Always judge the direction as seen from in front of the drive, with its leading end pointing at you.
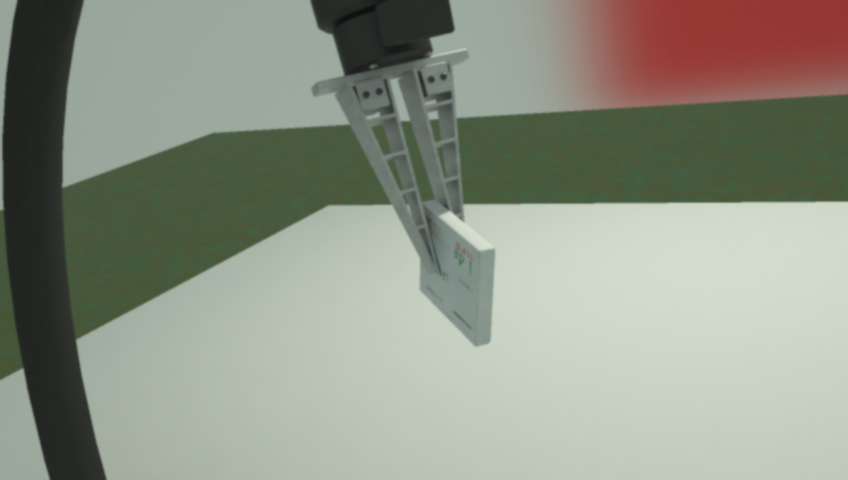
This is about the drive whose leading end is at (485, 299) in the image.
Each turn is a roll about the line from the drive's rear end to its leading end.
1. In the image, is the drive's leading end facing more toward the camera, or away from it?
toward

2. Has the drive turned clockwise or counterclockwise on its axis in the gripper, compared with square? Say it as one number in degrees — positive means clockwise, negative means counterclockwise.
6
